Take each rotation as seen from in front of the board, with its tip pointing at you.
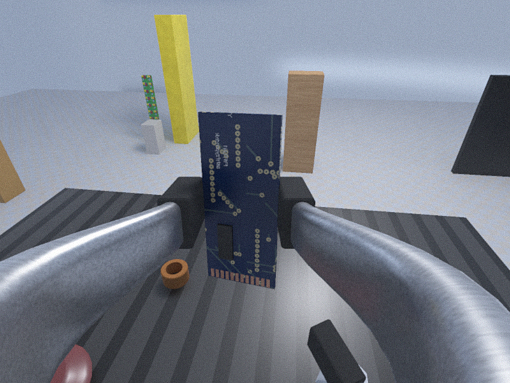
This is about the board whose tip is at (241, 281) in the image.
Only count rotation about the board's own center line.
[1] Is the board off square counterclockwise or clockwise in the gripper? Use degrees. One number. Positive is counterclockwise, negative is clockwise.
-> 16
